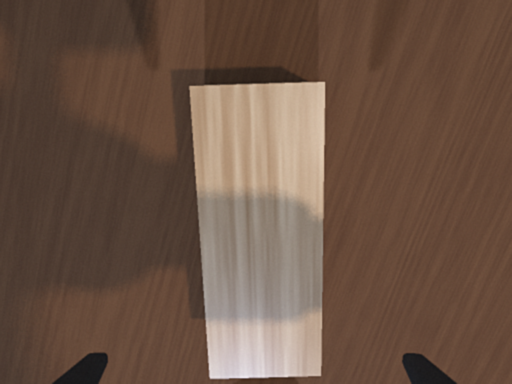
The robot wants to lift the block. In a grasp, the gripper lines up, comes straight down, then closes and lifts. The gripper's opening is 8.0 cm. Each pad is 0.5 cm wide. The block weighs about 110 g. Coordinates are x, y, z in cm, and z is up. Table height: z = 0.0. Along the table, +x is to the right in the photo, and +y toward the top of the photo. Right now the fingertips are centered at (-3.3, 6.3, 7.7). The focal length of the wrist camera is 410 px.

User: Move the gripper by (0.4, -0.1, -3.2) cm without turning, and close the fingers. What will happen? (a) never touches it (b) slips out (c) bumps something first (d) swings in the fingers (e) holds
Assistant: a

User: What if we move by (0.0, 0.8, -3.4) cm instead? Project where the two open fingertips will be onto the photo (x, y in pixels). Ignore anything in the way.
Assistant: (140, 274) and (370, 275)

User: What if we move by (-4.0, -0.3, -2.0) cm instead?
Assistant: (5, 324) and (255, 325)

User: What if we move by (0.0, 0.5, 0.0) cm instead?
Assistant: (106, 342) and (404, 342)

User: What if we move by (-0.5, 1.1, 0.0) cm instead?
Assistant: (84, 322) and (386, 322)

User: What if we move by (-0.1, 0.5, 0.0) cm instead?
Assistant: (103, 342) and (401, 342)

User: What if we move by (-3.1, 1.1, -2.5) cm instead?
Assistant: (37, 279) and (284, 280)
